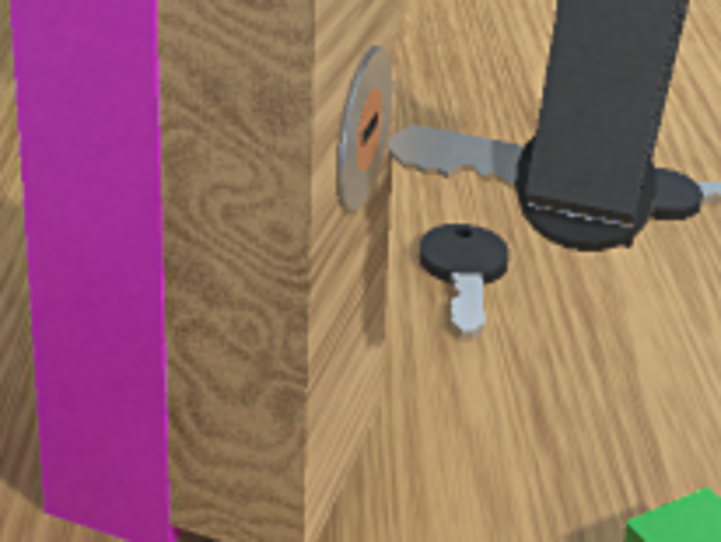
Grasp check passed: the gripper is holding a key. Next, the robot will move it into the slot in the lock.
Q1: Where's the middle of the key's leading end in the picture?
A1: (390, 145)
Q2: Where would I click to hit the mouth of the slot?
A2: (369, 129)
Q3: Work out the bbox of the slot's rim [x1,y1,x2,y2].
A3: [361, 110, 377, 149]
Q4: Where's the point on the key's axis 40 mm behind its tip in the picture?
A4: (652, 196)
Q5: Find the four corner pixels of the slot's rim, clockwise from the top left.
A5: (377, 110), (376, 126), (361, 149), (362, 132)
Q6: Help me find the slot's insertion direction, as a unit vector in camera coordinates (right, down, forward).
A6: [-0.92, -0.13, 0.36]
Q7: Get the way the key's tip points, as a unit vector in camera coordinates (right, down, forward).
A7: [-0.92, -0.13, 0.36]
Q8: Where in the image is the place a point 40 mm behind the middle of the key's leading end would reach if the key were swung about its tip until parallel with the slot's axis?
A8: (652, 196)
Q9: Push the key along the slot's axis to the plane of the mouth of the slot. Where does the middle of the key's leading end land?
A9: (370, 141)
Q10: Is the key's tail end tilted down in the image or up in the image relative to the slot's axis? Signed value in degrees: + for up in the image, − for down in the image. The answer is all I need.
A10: 0
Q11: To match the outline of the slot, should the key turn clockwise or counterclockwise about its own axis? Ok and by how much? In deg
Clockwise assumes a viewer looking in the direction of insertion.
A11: Unclear from this view: somewhere between 47° clockwise and 12° clockwise. I'd look again from closer, or from another side.
